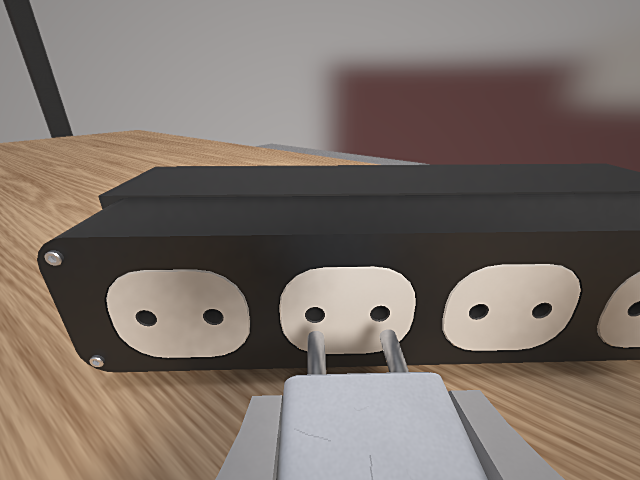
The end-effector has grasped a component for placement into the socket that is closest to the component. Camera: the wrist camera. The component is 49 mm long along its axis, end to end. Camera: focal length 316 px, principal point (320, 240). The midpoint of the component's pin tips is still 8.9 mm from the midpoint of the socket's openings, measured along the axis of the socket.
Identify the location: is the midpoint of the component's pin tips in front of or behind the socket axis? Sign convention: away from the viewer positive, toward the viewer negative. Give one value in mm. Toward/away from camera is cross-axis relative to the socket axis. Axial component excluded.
0

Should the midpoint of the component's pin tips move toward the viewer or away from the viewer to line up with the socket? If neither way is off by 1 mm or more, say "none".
none

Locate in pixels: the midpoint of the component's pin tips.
(351, 335)

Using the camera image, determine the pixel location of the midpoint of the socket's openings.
(347, 314)

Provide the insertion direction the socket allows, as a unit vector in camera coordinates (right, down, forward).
[-0.03, -0.43, 0.90]

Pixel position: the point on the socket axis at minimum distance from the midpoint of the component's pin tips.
(351, 336)

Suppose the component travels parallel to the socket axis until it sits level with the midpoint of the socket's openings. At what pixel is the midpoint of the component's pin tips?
(347, 313)
